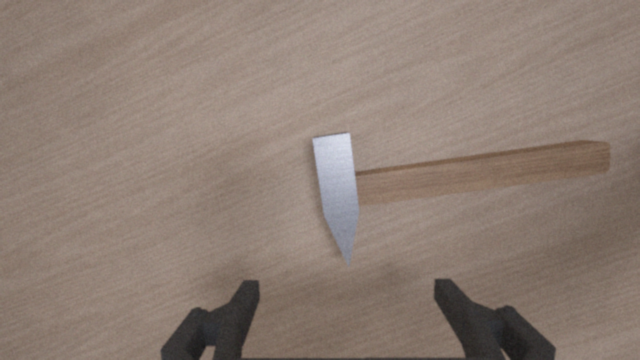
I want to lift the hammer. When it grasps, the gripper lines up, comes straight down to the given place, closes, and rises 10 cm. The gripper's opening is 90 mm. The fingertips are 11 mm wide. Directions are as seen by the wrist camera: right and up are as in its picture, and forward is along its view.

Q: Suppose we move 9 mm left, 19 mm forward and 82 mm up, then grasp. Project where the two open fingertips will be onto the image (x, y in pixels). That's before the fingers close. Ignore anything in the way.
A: [251, 136] and [406, 134]

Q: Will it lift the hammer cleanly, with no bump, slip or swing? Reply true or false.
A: false
